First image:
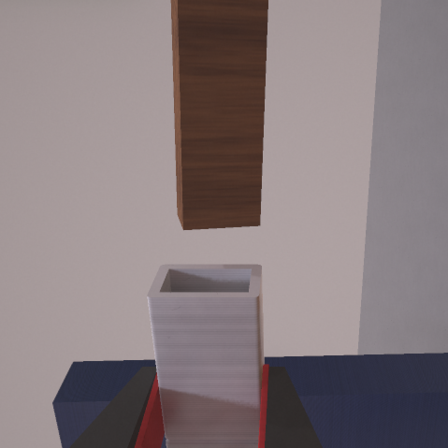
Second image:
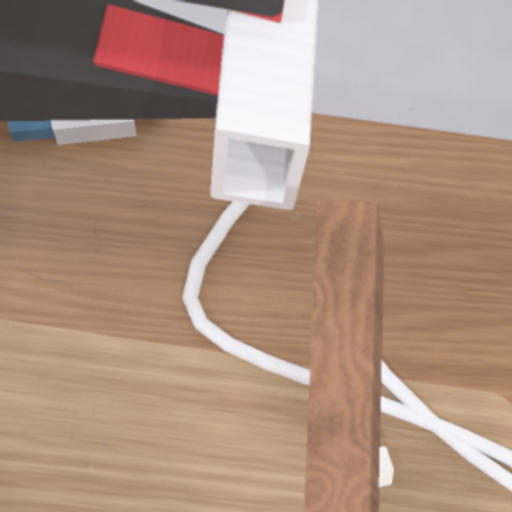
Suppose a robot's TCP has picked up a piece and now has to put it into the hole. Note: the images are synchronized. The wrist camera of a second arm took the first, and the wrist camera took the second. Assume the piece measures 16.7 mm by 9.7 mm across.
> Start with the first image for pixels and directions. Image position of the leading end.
(218, 220)
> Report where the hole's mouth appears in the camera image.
(207, 280)
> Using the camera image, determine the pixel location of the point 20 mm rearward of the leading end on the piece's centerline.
(218, 128)
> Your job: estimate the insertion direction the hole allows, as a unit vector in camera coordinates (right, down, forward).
[0.00, 0.89, 0.46]
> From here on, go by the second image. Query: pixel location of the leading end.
(352, 223)
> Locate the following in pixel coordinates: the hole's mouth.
(257, 172)
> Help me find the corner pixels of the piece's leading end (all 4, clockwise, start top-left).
(316, 201), (376, 201), (384, 243), (330, 243)
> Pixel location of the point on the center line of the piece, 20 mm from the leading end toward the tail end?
(349, 335)
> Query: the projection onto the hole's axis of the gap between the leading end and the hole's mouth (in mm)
6.4
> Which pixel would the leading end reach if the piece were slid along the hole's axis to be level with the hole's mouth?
(353, 190)
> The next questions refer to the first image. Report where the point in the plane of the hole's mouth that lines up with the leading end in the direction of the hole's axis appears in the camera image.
(219, 246)
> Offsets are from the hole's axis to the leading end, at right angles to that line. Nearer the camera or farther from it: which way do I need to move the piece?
Nearer the camera.
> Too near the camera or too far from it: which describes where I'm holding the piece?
Too far from it.
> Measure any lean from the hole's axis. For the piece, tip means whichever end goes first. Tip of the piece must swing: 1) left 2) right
2
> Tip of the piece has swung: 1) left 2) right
1
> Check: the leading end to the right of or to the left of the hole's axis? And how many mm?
3.1 mm right
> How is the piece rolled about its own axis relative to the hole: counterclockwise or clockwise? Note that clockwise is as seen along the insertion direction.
Counterclockwise
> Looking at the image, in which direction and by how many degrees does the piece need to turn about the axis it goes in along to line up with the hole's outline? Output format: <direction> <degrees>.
clockwise 17
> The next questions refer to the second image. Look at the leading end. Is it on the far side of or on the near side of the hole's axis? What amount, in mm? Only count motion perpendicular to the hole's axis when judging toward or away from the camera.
2.5 mm to the far side
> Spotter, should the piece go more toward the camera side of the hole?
Yes
